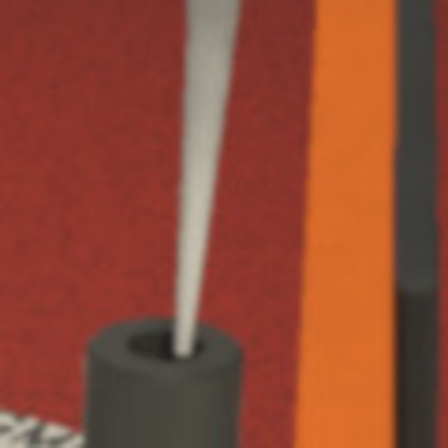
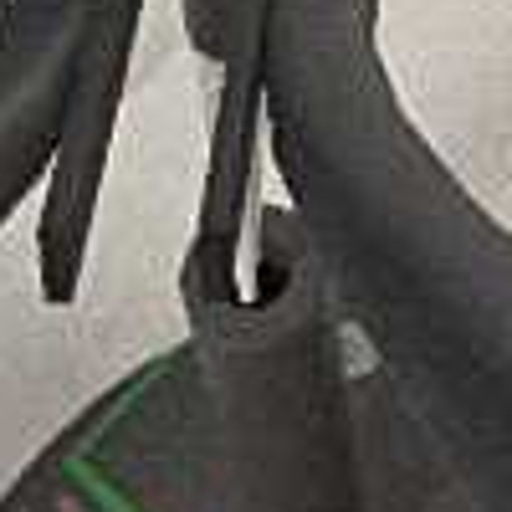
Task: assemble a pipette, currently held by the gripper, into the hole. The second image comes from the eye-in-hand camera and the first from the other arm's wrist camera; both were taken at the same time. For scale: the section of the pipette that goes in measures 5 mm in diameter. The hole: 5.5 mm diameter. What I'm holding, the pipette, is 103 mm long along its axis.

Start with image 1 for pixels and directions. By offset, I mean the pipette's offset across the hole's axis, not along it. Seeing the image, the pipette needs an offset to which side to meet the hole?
The left
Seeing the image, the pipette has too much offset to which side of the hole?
The right
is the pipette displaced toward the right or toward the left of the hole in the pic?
toward the right
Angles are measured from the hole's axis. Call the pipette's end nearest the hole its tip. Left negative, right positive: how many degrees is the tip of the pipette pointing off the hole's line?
-2°
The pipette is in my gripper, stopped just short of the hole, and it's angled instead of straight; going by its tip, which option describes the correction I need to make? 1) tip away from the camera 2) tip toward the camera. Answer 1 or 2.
1
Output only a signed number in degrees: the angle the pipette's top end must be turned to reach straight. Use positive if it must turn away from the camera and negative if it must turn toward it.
-3
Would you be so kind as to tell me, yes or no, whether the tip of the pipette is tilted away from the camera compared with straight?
No
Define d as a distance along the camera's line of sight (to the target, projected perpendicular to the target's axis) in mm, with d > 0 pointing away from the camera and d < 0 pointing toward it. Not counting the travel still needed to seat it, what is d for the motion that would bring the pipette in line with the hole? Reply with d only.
1.3
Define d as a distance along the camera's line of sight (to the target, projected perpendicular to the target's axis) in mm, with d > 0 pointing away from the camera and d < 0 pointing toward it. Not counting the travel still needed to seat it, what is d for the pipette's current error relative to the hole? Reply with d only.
-1.3
